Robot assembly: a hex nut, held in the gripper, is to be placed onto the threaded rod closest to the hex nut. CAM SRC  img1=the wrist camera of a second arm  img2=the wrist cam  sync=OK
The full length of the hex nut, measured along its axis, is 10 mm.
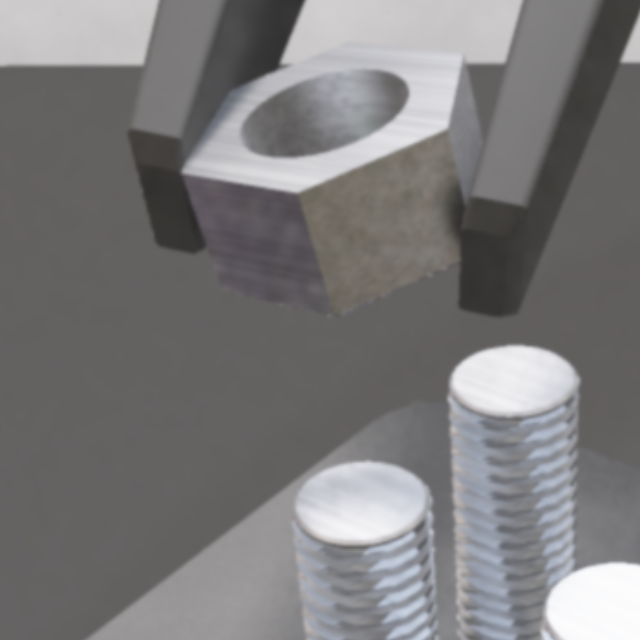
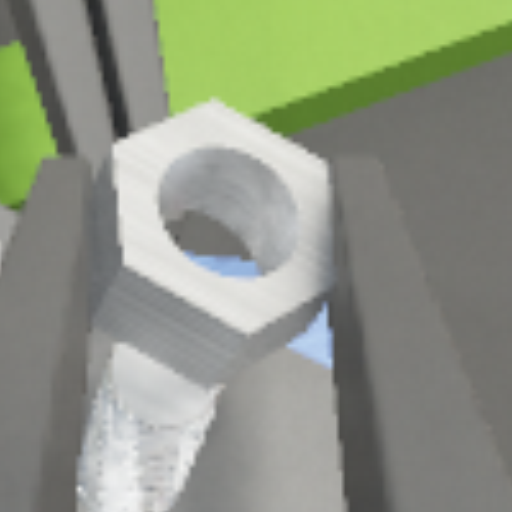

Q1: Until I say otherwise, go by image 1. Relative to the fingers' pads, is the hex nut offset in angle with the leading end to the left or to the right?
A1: Right
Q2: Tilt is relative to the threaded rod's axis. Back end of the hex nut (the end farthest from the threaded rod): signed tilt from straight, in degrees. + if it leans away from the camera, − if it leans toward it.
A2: -2°
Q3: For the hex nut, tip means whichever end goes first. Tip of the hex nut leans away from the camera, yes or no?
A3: Yes
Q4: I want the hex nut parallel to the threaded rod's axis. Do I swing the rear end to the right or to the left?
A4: Right
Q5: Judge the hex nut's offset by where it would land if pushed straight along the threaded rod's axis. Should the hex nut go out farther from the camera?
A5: No
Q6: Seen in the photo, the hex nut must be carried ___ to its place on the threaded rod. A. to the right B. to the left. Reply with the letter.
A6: B
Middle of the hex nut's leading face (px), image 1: [358, 235]
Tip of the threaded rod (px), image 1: [360, 499]
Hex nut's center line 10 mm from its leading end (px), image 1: [324, 114]
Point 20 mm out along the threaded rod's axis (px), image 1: [343, 288]
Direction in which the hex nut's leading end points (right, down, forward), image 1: [0.26, 0.73, 0.63]
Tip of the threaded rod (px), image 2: [166, 369]
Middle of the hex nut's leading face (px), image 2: [191, 271]
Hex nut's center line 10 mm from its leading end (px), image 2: [228, 211]
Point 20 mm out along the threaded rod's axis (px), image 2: [197, 280]
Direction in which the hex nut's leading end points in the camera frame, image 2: [-0.31, 0.66, 0.68]
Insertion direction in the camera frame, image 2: [-0.16, 0.62, 0.77]
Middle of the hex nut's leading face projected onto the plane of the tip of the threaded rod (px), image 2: [154, 379]
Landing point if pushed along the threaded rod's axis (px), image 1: [377, 493]
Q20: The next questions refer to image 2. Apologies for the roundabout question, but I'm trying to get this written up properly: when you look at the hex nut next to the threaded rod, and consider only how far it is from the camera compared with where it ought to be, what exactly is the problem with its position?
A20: It's too close to the camera
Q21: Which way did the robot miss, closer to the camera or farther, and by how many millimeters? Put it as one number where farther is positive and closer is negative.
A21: -1.4 mm
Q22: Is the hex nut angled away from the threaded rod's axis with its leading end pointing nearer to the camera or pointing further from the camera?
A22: Nearer
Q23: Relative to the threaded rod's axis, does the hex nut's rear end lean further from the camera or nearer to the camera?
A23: Further
